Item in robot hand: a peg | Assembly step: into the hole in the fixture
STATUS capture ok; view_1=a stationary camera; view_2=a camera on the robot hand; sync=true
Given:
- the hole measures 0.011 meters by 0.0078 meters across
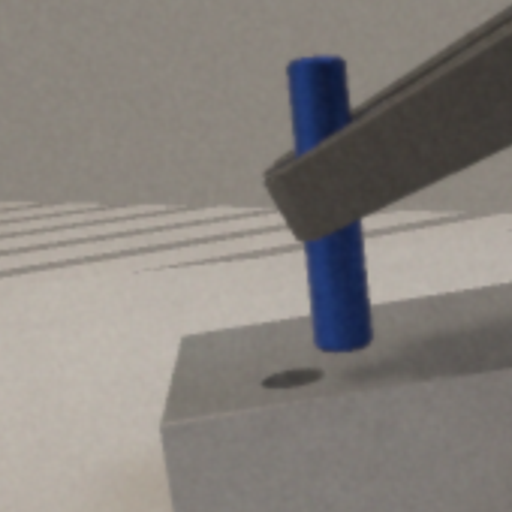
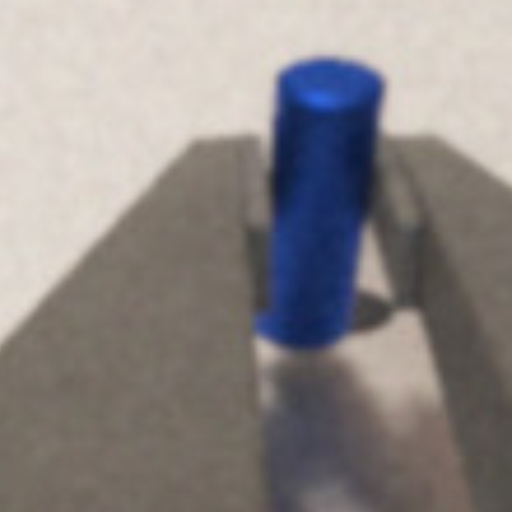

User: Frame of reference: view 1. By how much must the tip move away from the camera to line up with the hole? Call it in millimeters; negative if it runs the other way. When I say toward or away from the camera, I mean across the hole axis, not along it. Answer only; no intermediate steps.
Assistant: 4.9
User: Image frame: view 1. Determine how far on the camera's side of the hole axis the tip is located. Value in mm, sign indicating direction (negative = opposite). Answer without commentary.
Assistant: 4.9
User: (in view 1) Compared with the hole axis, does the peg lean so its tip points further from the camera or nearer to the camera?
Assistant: nearer
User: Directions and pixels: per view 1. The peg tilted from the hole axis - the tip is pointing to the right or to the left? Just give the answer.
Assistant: left
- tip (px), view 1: (344, 347)
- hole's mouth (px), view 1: (293, 378)
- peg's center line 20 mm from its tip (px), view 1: (327, 175)
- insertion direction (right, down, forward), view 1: [0.15, 0.99, 0.07]
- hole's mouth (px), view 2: (343, 311)
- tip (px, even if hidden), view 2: (301, 331)
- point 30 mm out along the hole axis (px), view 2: (357, 84)
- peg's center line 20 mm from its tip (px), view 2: (318, 188)
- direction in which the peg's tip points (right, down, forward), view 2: [-0.03, 0.75, 0.66]
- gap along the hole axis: 3.5 mm
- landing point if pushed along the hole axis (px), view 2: (300, 354)
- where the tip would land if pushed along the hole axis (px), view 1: (349, 377)
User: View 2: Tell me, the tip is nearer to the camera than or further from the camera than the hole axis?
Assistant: nearer
